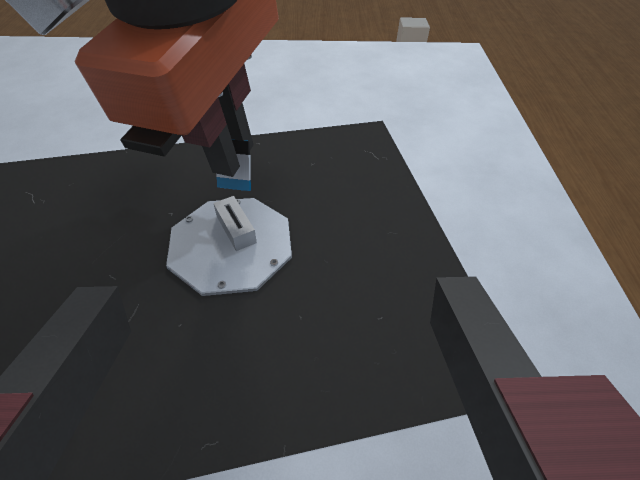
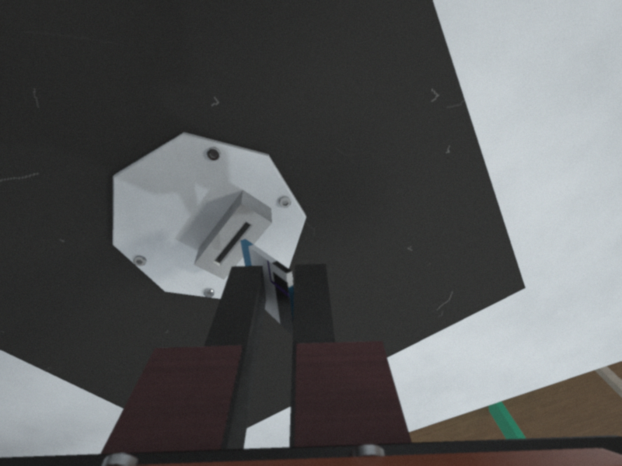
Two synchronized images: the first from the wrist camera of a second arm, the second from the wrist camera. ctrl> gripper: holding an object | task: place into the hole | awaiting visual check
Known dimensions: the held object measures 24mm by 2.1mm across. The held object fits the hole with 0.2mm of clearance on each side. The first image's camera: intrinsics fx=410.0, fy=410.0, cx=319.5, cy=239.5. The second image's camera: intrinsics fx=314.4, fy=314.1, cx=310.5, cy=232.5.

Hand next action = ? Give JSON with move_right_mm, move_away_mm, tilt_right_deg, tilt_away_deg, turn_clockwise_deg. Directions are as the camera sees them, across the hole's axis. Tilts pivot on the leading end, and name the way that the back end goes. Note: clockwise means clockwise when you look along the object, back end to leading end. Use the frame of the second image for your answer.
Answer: {"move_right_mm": -7.1, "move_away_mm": 2.2, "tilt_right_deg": -26, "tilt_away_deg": 16, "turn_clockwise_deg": 41}
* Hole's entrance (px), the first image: [233, 216]
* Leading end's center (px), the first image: [233, 189]
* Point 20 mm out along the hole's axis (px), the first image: [229, 194]
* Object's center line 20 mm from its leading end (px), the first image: [232, 158]
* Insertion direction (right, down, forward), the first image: [-0.02, 0.65, 0.76]
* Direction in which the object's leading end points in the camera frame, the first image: [-0.04, 0.94, 0.33]
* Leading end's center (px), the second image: [247, 267]
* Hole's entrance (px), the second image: [232, 244]
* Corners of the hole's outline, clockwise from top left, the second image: [245, 222], [250, 225], [219, 264], [214, 261]
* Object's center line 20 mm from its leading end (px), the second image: [273, 289]
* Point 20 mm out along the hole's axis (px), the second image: [228, 273]
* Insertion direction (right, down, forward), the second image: [-0.13, -0.52, 0.84]
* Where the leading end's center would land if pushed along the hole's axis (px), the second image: [249, 241]
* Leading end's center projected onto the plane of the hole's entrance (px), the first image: [237, 208]
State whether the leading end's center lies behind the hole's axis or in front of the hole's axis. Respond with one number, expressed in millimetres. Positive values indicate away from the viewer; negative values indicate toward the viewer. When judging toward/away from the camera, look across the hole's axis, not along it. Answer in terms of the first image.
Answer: +6.4
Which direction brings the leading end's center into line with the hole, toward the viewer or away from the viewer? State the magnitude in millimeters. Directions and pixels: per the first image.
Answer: 6.4 mm toward
